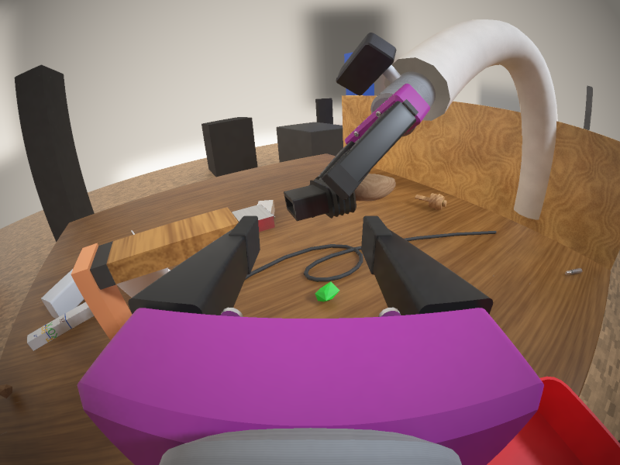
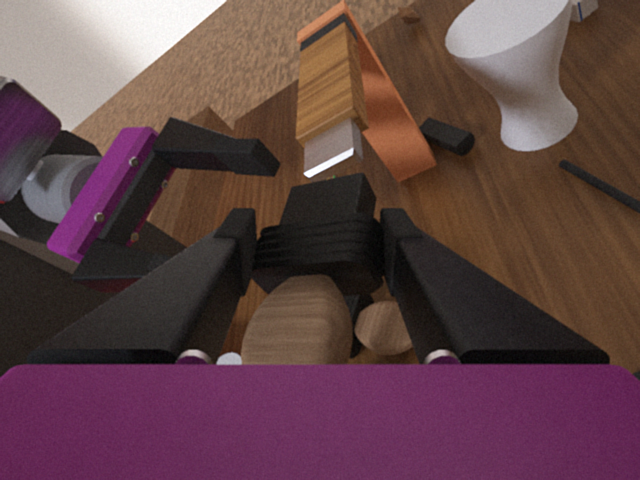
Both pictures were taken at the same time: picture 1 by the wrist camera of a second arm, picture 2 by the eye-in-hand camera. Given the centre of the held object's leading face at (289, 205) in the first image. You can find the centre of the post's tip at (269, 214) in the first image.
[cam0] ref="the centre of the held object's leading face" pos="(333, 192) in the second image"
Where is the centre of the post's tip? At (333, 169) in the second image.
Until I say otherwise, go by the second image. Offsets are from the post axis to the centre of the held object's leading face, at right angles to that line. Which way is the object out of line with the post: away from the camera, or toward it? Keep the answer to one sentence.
It is out of line toward the camera.
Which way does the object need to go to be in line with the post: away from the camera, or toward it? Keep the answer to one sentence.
It needs to go away from the camera.
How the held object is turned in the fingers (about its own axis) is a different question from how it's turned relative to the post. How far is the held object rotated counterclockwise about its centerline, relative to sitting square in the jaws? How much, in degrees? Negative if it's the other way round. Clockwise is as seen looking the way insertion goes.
+26
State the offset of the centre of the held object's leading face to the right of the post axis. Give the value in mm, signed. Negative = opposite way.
-0.3
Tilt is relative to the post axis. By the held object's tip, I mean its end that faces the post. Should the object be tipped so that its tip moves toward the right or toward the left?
Its tip should move toward the left.
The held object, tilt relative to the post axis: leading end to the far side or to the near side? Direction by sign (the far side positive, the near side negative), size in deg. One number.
-2
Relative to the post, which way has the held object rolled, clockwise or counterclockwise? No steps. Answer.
Clockwise
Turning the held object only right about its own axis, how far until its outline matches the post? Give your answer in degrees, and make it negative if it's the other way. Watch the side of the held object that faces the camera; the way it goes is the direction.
-8
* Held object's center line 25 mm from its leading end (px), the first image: (325, 196)
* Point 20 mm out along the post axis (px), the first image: (297, 206)
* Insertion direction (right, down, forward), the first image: [-0.87, 0.28, -0.40]
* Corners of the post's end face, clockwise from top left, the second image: (309, 176), (352, 154), (358, 162), (315, 184)
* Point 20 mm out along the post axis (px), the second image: (334, 207)
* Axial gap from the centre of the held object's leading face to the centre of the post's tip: 14.7 mm
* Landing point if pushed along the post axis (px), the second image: (332, 165)
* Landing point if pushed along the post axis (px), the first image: (268, 211)
